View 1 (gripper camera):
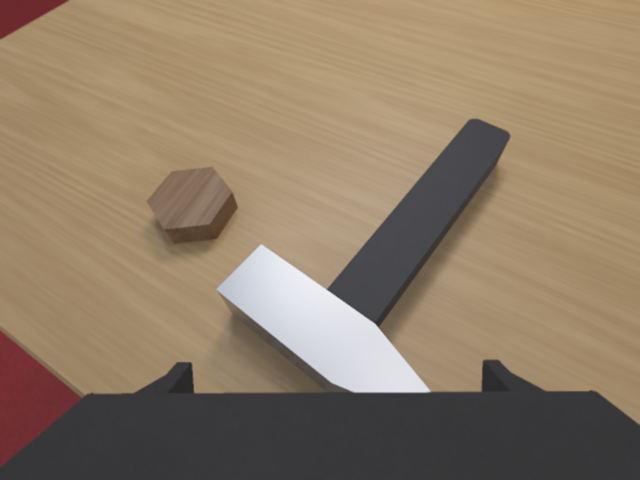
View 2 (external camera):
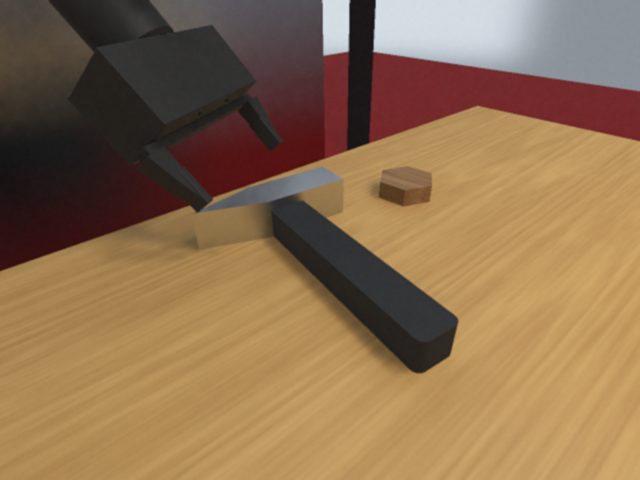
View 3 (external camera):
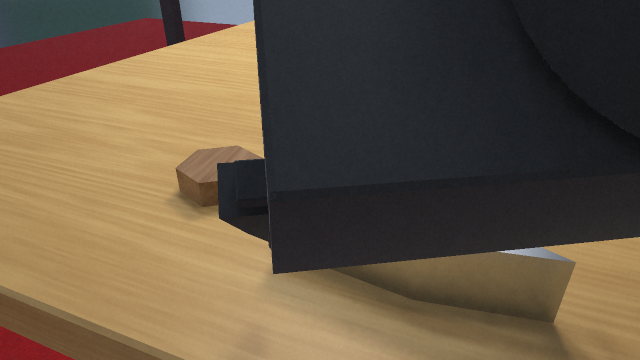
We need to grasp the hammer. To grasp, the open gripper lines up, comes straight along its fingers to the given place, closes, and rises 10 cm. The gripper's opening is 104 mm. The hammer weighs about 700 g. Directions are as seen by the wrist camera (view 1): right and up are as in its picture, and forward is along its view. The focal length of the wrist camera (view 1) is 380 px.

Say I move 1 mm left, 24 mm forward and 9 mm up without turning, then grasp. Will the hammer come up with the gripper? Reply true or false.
false
